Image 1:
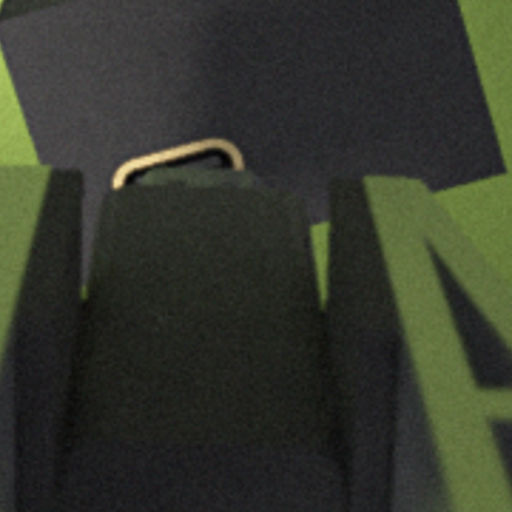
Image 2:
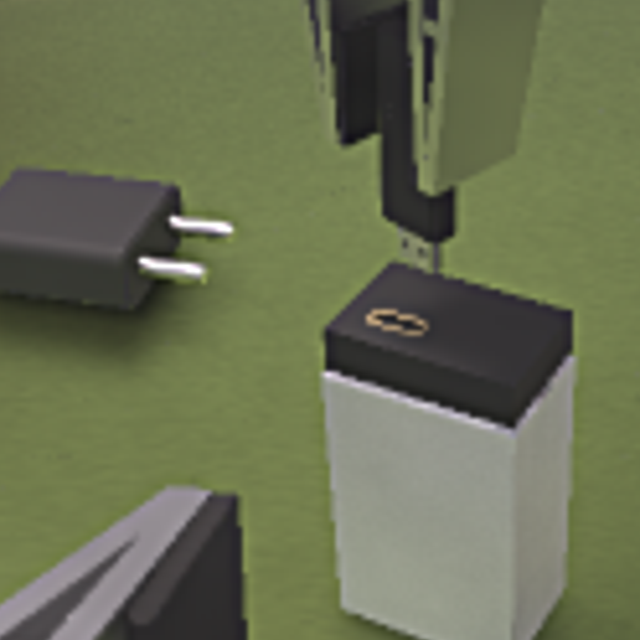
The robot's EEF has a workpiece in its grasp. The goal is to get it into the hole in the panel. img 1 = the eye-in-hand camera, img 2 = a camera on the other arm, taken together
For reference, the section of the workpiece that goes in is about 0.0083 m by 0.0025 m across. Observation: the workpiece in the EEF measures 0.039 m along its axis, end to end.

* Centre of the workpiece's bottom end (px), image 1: (202, 184)
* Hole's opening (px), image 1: (177, 175)
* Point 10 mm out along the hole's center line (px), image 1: (175, 227)
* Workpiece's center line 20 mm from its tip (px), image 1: (202, 312)
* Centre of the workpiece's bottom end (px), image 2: (419, 262)
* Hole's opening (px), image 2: (397, 322)
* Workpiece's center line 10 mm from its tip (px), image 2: (418, 208)
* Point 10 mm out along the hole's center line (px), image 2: (395, 270)
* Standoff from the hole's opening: 10.6 mm
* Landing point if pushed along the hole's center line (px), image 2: (421, 318)
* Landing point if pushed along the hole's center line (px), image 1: (202, 132)

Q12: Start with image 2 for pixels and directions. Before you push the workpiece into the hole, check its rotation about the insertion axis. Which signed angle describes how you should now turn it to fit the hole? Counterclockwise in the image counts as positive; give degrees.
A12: +18°

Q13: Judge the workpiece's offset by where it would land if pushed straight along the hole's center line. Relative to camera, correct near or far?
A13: Near

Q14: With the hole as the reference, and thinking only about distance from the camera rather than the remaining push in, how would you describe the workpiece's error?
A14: Further from the camera than the target
